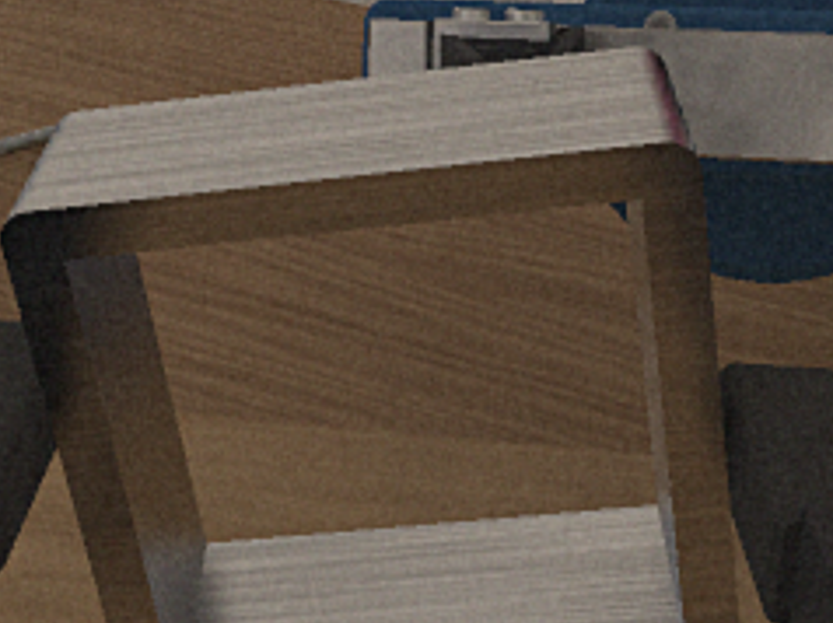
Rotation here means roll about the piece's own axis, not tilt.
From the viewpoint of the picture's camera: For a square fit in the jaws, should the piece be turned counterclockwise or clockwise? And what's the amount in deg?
clockwise, 10.7°
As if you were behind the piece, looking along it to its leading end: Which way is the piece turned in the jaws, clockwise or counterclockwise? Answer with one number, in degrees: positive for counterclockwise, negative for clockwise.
10.7
